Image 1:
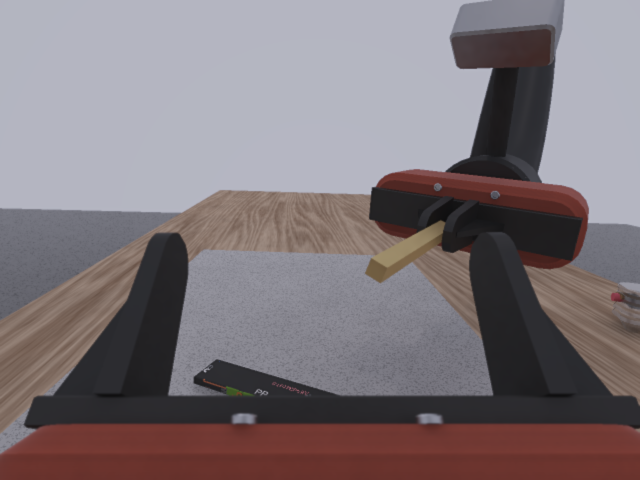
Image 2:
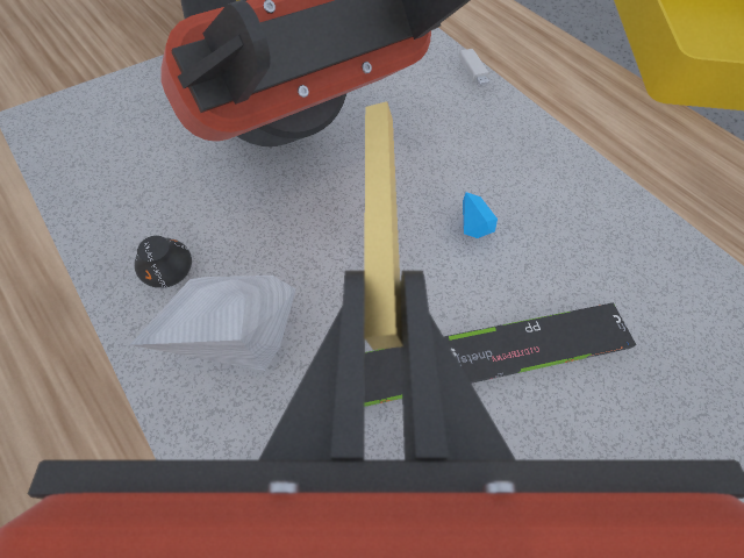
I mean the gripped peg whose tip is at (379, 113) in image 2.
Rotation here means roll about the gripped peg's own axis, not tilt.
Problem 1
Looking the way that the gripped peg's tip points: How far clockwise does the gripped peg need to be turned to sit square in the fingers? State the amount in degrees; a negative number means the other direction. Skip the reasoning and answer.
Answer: 17

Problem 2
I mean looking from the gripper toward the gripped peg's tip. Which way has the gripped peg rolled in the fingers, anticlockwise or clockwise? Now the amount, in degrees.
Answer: Anticlockwise, 17 degrees
